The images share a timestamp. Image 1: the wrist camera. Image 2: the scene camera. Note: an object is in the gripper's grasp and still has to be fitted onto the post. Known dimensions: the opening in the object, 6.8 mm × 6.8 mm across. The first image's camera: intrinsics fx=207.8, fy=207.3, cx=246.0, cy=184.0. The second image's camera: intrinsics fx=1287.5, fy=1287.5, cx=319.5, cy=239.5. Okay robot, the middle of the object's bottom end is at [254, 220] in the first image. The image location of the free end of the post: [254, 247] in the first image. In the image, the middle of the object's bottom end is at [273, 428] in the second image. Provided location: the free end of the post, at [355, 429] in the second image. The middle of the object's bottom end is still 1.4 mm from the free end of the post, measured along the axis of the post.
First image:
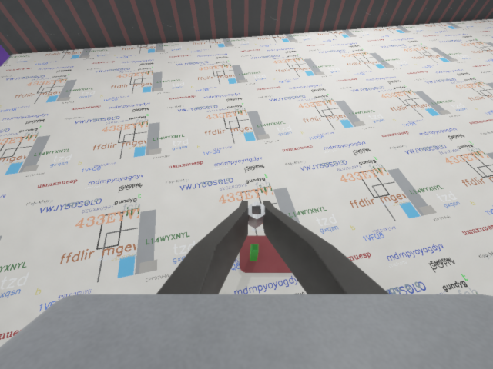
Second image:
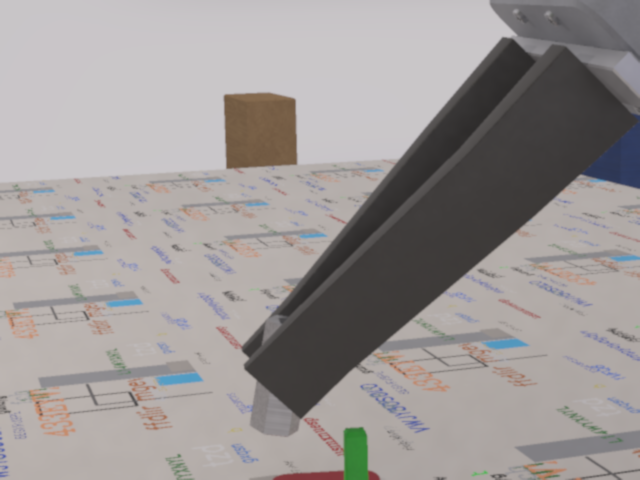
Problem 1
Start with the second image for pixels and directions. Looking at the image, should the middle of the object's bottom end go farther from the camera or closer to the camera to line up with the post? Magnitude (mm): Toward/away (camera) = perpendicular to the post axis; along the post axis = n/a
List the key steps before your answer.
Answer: The second image: lower end at [273, 428], post at [355, 429]
The first image: lower end at [254, 220], post at [254, 247]
Let g be the gap along the axis, d the offset away from the second image's camera, and s the offset to the right in the second image
s ≈ -23.2 mm
In the second image it looks 0.6 mm out along the axis: 0.95 g + 0.32 d + 0.01 s = 0.6
In the first image it looks -3.1 mm across the axis (right is positive): 1.0 d + 0.07 s = -3.1
Solving: g = 1.4 mm, d = -1.5 mm
So: farther, 1.5 mm
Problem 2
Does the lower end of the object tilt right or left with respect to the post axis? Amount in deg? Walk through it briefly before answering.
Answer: Lower end at [273, 428]
10 mm back along its center line: [279, 395]
If it were straight, that would be at [272, 395]
The difference has a component of 6.4 px right
At about 3.53 px/mm, that's 6.4 / 3.53 = 1.8 mm
Its rear end leans asin(1.8 / 10) = 10° that way, so its lower end points left
So: left, 10 degrees
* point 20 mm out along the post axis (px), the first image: [255, 238]
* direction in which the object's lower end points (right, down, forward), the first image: [0.00, 0.41, 0.91]
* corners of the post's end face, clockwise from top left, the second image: [345, 427], [363, 426], [365, 432], [347, 433]
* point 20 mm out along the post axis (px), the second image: [354, 362]
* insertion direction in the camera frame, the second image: [0.02, 0.98, 0.18]
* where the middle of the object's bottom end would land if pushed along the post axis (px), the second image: [273, 433]
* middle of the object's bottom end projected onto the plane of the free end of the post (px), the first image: [254, 221]
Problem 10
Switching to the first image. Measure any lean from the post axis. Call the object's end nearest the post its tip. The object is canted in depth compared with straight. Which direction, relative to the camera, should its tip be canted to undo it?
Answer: Toward the camera
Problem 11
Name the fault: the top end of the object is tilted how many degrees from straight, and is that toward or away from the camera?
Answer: 10 degrees toward the camera
